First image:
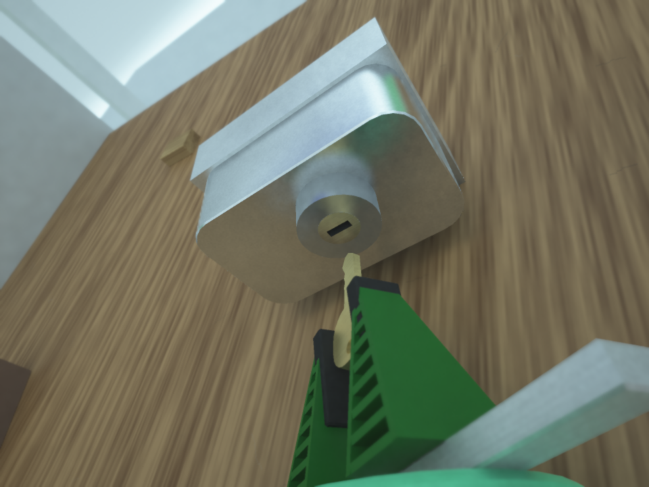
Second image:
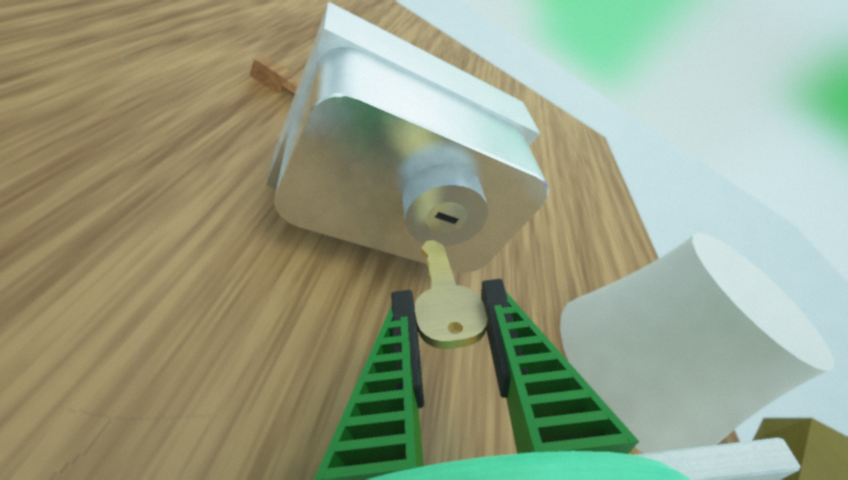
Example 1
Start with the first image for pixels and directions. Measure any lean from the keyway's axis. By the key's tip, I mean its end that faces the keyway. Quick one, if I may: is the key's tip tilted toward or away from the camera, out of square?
Away

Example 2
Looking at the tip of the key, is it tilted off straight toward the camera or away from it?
Away

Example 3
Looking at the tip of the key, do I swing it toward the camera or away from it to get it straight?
Toward

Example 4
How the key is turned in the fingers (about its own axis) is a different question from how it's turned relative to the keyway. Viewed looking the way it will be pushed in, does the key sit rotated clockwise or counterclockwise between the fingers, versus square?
clockwise

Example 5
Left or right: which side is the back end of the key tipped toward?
Left

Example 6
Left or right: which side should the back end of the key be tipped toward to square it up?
Right

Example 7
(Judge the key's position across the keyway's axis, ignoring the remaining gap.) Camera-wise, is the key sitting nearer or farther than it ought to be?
farther

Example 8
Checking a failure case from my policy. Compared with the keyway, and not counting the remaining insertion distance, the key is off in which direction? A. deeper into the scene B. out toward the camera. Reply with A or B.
A

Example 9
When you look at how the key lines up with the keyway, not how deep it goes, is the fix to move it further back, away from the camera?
No

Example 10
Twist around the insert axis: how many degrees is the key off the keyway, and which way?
29°, counterclockwise

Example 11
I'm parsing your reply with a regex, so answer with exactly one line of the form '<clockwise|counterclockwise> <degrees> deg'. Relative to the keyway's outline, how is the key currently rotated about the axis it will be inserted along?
counterclockwise 29 deg

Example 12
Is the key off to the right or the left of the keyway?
It's off to the right.

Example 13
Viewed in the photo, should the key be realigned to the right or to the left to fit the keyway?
Left
